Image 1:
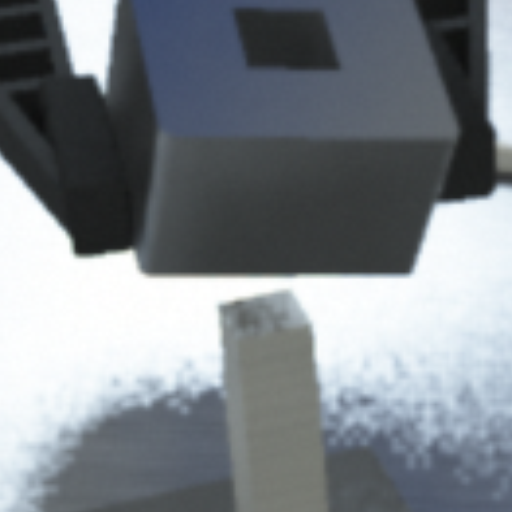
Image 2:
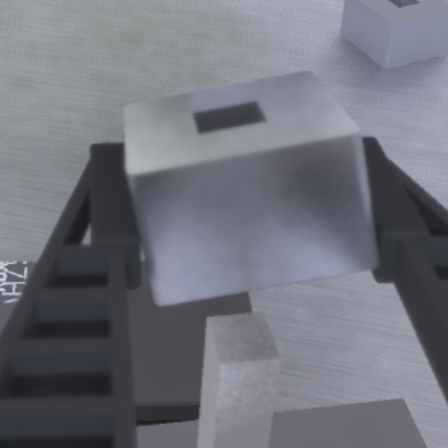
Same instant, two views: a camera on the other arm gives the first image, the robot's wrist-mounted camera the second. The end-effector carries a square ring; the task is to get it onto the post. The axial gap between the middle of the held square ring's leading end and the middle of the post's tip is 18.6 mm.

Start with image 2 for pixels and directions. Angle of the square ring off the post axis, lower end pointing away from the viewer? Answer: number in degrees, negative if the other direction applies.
-14
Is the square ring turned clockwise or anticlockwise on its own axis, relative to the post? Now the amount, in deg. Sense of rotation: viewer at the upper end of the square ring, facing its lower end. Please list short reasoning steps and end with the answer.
Across its lower end, its midline runs from (149, 256) to (352, 219)
Matched to the post, that would run from (150, 260) to (348, 215)
So it's rolled about 6° clockwise
Answer: clockwise, 6°
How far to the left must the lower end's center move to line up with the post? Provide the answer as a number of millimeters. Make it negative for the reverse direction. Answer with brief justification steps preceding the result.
Lower end at (250, 238), post at (242, 337)
Gap along the axis ≈ 18.6 mm
Pushed straight on, it lands at (241, 322)
Its miss has a component of 3.0 px to the left
Scale that way ≈ 6.25 px/mm
Offset = 3.0 / 6.25 = 0.5 mm
Answer: -0.5
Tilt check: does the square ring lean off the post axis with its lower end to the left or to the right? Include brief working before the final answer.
Lower end at (250, 238)
10 mm back along its center line: (239, 178)
If it were straight, that would be at (255, 187)
The difference has a component of 17.0 px to the left
At about 6.78 px/mm, that's 17.0 / 6.78 = 2.5 mm
Its upper end leans asin(2.5 / 10) = 14° that way, so its lower end points to the right
Answer: right
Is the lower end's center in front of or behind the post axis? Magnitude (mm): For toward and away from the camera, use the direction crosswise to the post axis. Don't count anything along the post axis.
behind, 2.9 mm
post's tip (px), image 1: (264, 312)
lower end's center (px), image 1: (254, 182)
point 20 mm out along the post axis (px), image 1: (251, 159)
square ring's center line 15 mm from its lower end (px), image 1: (277, 76)
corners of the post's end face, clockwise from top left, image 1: (215, 302), (290, 285), (314, 322), (236, 339)
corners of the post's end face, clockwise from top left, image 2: (207, 317), (263, 311), (280, 358), (220, 364)
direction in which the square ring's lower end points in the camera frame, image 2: [0.20, 0.95, 0.23]
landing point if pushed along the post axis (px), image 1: (267, 324)
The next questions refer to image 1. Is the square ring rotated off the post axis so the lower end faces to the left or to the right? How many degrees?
left, 13°
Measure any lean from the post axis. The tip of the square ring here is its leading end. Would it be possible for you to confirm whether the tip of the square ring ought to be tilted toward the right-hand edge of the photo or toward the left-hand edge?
It ought to be tilted toward the right-hand edge.
